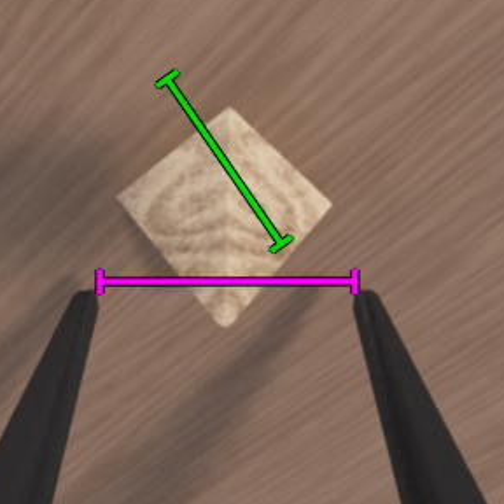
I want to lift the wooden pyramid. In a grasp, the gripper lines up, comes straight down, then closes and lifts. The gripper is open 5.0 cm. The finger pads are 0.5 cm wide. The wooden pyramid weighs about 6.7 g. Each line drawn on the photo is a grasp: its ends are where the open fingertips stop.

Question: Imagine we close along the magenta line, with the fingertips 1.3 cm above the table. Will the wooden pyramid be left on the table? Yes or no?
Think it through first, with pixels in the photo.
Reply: Open fingertips: [99, 281] and [354, 281]
Way in: clear.
The fingers overlap it by 1.0 cm from their tips.
They meet a corner or a slope.
That's too steep for friction to hold.
Answer: Yes
